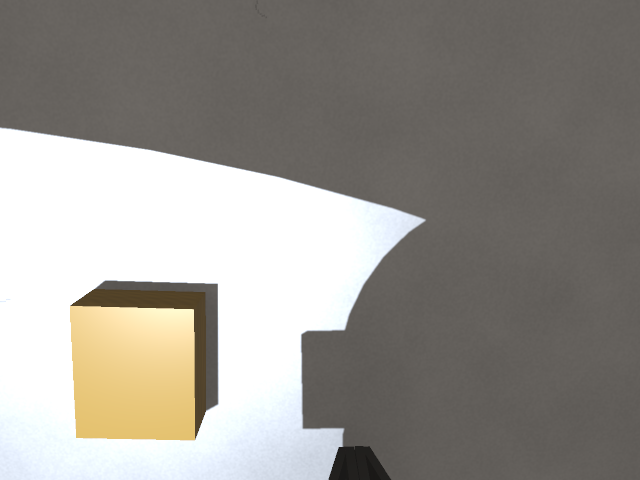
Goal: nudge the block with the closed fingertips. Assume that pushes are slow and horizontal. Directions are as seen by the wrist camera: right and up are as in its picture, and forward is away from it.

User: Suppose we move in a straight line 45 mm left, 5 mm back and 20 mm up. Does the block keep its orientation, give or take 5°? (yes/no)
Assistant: no
